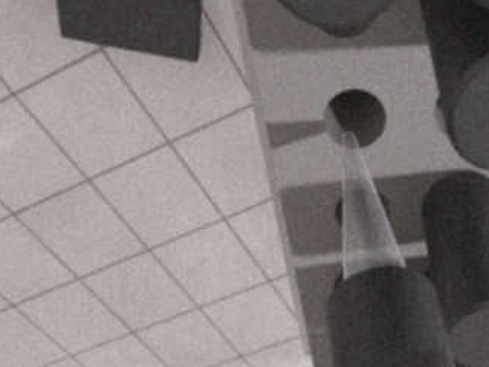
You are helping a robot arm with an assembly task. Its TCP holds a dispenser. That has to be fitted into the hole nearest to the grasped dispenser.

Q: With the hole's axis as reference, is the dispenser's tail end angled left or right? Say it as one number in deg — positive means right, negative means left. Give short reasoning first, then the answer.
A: Tip at (348, 136)
50 mm back along its center line: (388, 344)
If it were straight, that would be at (358, 330)
The difference has a component of 28.8 px right
At about 6.92 px/mm, that's 28.8 / 6.92 = 4.2 mm
Its tail end leans asin(4.2 / 50) = 5° that way, so its tip points left
Final answer: +5

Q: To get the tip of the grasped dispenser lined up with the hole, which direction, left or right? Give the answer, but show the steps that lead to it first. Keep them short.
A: Tip at (348, 136), hole at (354, 120)
Gap along the axis ≈ 4.3 mm
Pushed straight in, it lands at (347, 124)
Its miss has a component of 7.5 px left
Scale that way ≈ 5.3 px/mm
Offset = 7.5 / 5.3 = 1.4 mm
Final answer: right

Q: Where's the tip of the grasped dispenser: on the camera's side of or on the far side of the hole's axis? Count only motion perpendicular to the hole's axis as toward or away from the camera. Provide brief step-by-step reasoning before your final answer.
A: Tip at (348, 136), hole at (354, 120)
Gap along the axis ≈ 4.3 mm
Pushed straight in, it lands at (347, 124)
Its miss has a component of 3.6 px away from the camera
Scale that way ≈ 5.0 px/mm
Offset = 3.6 / 5.0 = 0.7 mm
Final answer: far side

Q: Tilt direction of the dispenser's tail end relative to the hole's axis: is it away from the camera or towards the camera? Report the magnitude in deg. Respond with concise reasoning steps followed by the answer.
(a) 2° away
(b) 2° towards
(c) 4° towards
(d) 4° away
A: If it were straight, the dispenser would be seen about 31° from end-on
It's seen about 35° from end-on
Its tail end leans 35 - 31 = 4° away from the camera, so its tip points towards the camera
Final answer: d

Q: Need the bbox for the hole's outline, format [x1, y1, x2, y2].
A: [322, 88, 386, 149]

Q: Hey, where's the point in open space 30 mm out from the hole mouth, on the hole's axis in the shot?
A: (361, 219)

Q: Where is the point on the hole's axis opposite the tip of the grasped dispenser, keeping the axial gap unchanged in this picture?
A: (355, 132)
